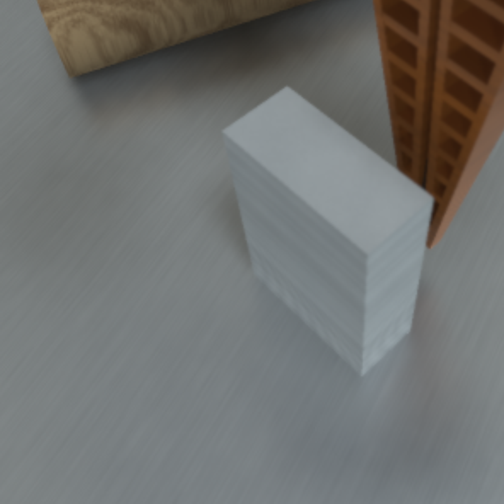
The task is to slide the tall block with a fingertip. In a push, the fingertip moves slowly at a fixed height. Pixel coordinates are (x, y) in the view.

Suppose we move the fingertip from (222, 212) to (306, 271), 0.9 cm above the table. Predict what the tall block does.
It slides along with almost no turn.
